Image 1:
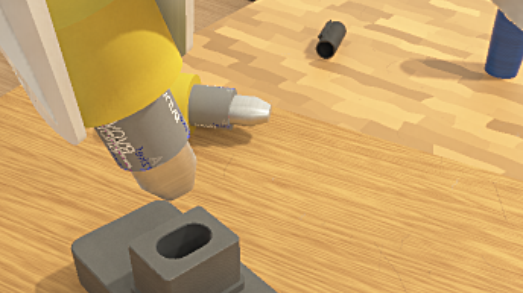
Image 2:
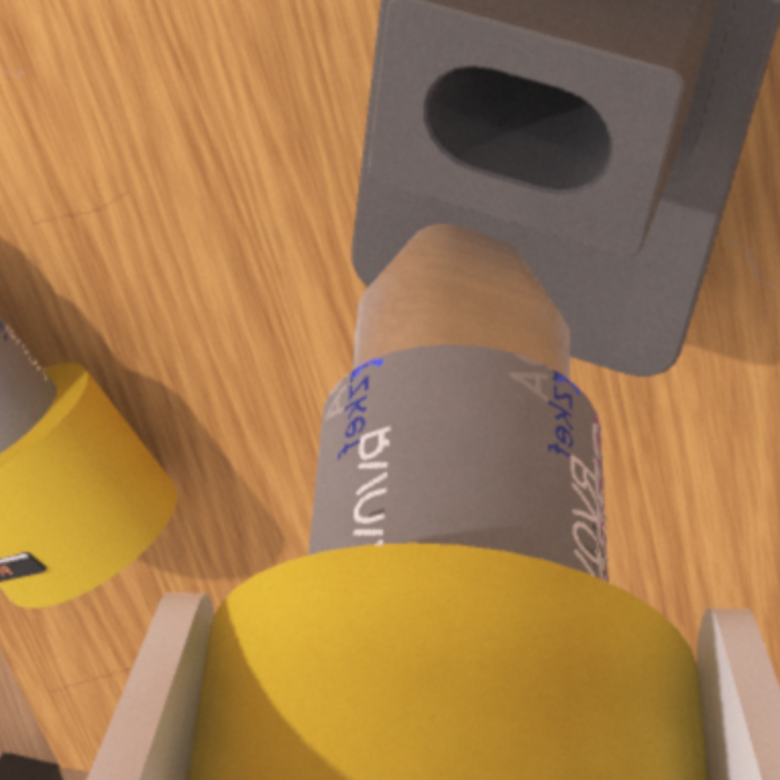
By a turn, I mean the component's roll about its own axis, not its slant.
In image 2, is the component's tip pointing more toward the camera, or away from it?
away

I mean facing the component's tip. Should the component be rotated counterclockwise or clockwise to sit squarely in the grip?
clockwise

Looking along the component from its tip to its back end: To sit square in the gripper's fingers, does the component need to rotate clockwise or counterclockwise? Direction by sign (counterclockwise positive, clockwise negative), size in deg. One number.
-23.4
